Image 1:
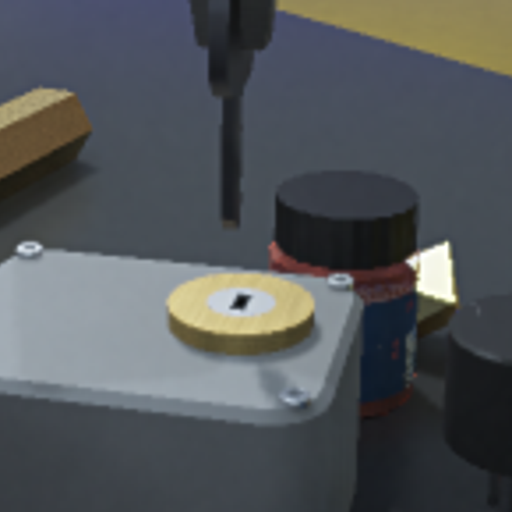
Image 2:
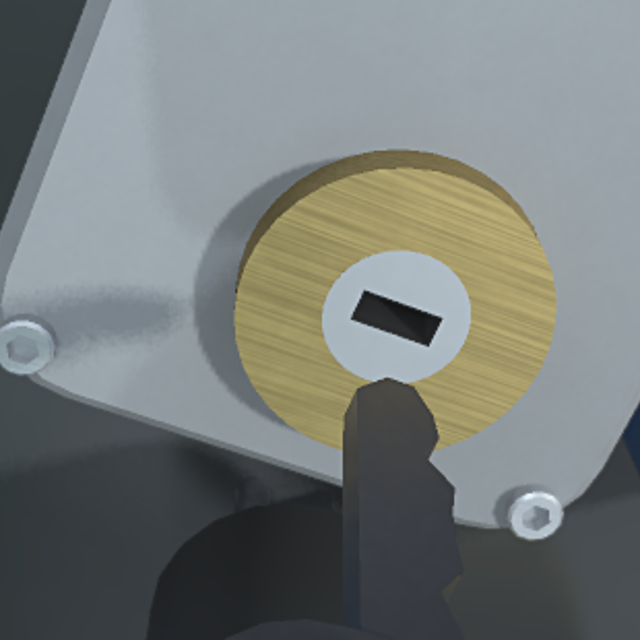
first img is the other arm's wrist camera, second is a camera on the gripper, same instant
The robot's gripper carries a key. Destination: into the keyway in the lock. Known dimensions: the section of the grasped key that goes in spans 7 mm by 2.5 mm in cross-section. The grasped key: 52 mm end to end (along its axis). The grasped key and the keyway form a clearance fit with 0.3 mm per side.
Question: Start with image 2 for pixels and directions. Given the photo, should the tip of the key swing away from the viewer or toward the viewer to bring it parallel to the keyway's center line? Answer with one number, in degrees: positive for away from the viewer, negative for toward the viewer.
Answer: -1.1
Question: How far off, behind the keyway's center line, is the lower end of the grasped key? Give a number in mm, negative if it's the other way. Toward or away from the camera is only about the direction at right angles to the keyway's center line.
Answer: -2.7
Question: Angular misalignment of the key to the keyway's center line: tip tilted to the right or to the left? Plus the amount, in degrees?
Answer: Right, 2.5°
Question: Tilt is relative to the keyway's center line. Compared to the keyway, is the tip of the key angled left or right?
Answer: Right.
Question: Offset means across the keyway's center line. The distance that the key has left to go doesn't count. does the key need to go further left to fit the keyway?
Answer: no
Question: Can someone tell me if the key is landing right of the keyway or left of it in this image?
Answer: It's landing left of it.
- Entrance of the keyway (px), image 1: [241, 302]
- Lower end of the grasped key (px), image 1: [231, 227]
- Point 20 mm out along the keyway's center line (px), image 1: [242, 203]
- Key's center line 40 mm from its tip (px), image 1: [233, 19]
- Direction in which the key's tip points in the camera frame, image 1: [-0.02, 0.95, 0.31]
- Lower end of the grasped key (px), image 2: [393, 395]
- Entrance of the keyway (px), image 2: [396, 318]
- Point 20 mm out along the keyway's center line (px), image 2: [421, 456]
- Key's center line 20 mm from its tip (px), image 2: [406, 583]
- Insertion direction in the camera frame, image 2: [-0.07, -0.31, 0.95]
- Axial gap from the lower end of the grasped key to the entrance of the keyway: 15.9 mm
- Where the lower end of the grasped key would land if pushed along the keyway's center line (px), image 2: [378, 293]
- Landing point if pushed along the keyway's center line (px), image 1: [230, 306]
